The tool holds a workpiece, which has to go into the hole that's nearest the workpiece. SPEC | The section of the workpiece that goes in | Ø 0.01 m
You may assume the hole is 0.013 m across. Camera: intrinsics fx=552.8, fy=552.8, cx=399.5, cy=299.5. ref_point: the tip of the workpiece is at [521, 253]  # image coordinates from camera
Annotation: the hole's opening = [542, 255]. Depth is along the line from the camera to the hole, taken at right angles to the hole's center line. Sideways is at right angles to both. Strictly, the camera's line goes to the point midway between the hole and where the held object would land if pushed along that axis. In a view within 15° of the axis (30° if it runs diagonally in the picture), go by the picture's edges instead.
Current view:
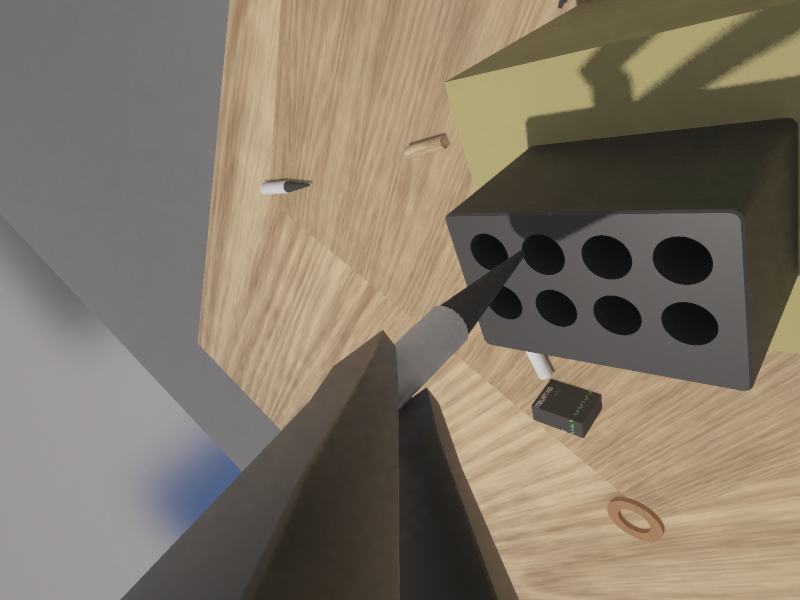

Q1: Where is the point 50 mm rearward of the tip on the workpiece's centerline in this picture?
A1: [402, 370]

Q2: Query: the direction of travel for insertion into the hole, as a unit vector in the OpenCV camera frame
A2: [0.62, -0.55, 0.56]

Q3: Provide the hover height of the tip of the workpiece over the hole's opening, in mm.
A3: 5.2 mm

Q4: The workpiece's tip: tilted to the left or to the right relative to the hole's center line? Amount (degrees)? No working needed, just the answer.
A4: Right, 1 degree

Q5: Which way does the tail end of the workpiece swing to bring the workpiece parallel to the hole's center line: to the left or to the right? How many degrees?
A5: Right, 1 degree

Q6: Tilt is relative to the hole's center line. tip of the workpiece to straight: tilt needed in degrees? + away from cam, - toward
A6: +3°

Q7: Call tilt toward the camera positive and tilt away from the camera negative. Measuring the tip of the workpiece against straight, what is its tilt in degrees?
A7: +3°

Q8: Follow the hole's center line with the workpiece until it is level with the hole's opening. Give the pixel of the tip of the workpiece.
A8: [531, 244]

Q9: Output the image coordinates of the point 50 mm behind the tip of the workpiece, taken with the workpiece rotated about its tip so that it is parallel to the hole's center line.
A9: [409, 368]

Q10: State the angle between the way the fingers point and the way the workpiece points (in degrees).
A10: 55 degrees

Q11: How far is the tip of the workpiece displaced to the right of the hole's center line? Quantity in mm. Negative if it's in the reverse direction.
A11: -4.4
